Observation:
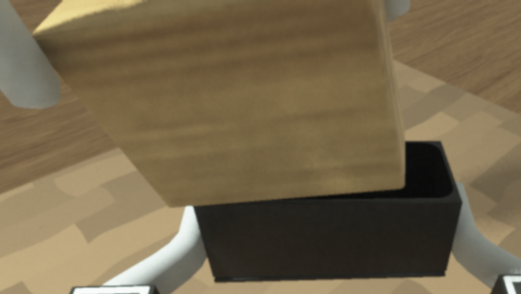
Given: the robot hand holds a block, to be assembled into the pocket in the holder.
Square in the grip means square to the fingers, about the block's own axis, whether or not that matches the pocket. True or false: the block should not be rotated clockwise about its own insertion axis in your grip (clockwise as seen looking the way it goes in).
True
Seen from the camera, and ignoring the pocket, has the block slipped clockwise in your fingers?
Yes
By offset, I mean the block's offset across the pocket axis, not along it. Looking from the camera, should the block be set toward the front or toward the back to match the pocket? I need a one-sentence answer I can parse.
It should be set toward the back.
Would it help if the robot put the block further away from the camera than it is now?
Yes
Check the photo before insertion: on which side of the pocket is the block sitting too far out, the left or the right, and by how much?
The left, 10.5 mm
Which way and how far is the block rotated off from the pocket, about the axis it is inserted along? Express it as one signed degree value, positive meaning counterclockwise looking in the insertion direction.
-8°
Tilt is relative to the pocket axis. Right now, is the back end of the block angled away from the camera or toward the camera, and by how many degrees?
Toward the camera, 8 degrees
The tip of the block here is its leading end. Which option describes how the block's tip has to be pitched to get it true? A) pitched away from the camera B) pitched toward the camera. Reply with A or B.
B
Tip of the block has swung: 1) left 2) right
2
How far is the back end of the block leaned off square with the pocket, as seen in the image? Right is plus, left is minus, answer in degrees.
-14°
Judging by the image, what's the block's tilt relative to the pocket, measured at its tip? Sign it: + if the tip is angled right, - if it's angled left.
14°
